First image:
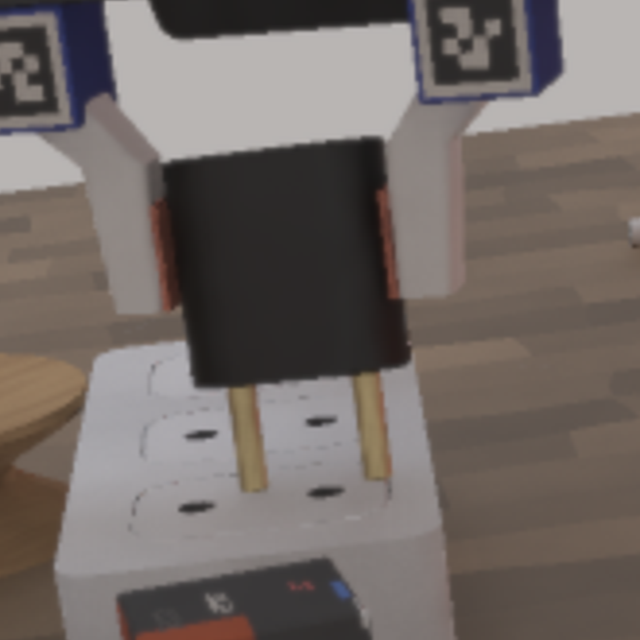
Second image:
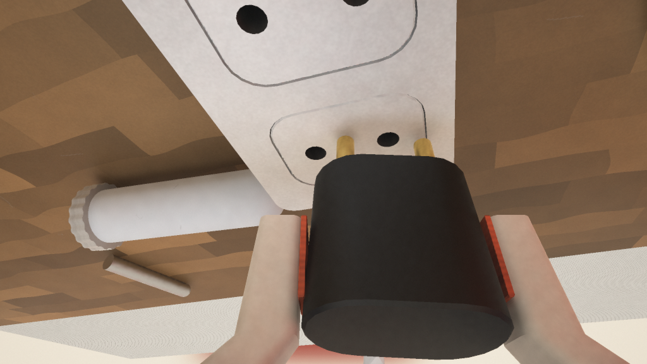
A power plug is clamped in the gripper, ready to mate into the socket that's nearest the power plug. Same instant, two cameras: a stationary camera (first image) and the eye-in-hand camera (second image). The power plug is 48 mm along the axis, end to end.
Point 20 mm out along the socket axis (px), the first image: (242, 365)
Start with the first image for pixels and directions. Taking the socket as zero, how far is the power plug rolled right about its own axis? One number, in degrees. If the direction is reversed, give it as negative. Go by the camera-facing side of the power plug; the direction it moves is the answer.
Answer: -15.9
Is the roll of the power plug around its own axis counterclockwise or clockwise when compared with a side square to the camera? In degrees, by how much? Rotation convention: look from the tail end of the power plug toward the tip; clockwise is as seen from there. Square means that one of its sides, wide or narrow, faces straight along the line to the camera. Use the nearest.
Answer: Clockwise, 17.1°
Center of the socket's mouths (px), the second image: (351, 146)
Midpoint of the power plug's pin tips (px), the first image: (316, 485)
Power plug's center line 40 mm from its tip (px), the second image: (399, 288)
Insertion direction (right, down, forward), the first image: [0.10, 0.90, 0.43]
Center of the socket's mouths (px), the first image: (261, 499)
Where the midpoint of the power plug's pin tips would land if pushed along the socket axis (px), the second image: (383, 139)
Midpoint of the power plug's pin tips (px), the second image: (383, 142)
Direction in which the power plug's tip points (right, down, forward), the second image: [0.05, -0.70, 0.71]
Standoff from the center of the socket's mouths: 1.0 mm
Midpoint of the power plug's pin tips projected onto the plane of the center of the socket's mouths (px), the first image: (317, 492)
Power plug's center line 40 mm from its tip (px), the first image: (280, 205)
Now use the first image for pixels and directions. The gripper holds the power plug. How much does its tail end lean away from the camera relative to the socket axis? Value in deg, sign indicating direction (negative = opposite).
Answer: 11.1
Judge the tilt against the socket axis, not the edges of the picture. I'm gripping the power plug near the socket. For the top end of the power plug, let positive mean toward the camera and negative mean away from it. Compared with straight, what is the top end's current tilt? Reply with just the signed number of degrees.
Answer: -11.1
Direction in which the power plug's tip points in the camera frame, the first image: [0.11, 0.96, 0.25]
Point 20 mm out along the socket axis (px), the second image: (355, 214)
